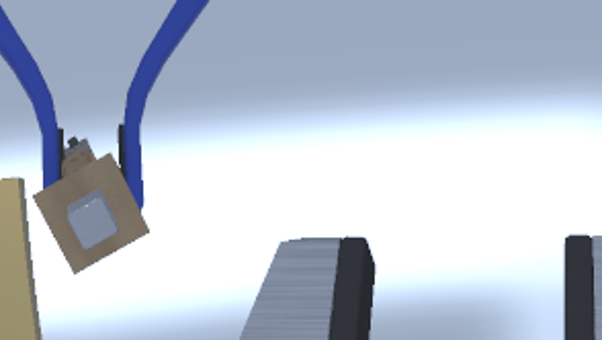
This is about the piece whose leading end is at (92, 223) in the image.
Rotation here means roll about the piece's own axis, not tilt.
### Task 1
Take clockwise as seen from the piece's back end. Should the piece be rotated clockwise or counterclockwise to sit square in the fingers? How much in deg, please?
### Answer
counterclockwise, 24.4 degrees
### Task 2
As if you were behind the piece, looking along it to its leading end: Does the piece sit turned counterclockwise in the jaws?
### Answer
no
